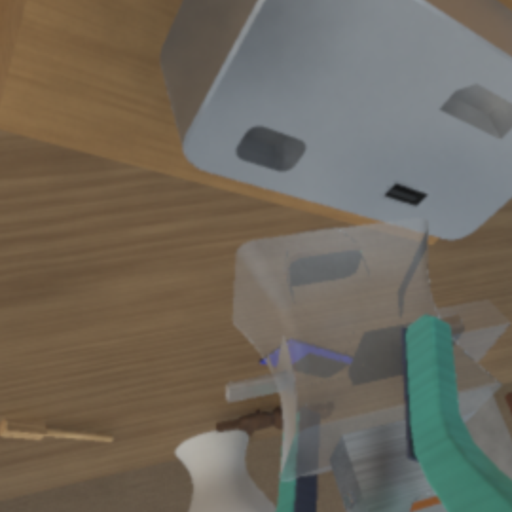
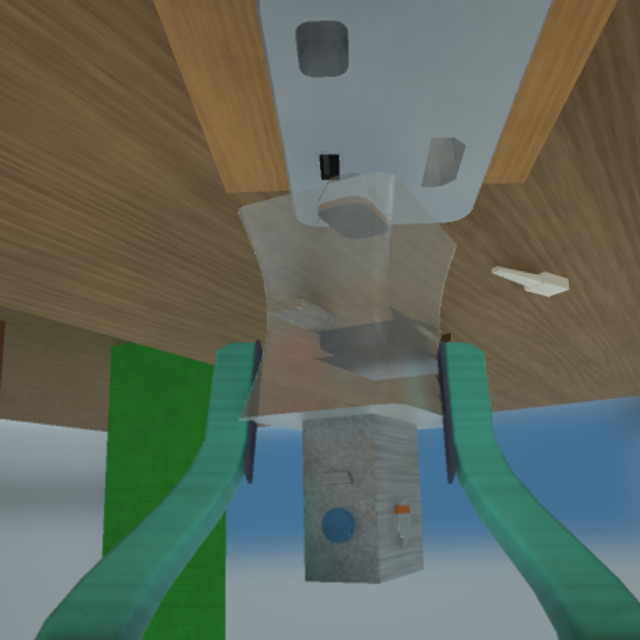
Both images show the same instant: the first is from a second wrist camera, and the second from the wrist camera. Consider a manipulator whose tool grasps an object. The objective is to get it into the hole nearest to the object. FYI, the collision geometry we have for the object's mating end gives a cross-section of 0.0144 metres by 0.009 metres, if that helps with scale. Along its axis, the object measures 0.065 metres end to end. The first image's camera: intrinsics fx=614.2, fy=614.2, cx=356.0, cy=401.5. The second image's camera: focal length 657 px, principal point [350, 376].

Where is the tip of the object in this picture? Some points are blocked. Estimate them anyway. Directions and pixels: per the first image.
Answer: [314, 240]
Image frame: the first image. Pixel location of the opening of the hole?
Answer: [271, 150]
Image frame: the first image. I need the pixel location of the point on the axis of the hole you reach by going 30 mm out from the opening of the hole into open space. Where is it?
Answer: [308, 262]
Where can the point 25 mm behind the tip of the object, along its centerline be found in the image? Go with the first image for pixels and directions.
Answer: [355, 352]
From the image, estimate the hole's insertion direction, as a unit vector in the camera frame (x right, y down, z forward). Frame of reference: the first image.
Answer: [-0.30, -0.89, 0.35]
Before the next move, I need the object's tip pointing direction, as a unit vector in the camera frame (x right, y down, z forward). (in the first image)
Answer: [-0.32, -0.89, 0.33]
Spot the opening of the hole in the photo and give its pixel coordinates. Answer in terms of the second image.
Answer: [322, 50]
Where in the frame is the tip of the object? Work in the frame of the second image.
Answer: [353, 187]
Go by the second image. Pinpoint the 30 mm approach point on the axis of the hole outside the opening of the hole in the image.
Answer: [327, 198]
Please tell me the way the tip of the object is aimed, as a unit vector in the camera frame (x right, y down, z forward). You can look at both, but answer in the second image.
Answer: [-0.03, -0.98, 0.18]
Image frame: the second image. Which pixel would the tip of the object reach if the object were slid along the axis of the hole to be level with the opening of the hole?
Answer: [348, 44]
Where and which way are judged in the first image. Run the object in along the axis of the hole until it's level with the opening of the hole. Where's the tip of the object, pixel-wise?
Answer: [276, 131]
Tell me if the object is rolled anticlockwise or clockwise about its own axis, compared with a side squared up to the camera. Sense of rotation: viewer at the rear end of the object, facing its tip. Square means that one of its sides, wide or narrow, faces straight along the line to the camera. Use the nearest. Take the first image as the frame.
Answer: Clockwise
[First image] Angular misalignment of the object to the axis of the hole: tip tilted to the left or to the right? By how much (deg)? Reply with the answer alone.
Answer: 1° left
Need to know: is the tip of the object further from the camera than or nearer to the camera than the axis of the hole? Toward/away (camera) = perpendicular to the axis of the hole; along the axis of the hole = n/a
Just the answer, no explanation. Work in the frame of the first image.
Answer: Nearer
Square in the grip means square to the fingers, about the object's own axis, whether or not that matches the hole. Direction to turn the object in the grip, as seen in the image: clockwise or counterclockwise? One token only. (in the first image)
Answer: clockwise
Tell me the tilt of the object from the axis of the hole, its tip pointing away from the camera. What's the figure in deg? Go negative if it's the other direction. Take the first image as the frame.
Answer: -1
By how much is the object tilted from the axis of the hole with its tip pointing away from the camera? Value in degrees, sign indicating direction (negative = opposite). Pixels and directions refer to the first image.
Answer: -1
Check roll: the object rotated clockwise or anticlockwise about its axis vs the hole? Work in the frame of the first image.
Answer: Anticlockwise
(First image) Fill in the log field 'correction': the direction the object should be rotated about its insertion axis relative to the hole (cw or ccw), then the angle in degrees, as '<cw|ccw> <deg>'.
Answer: cw 26
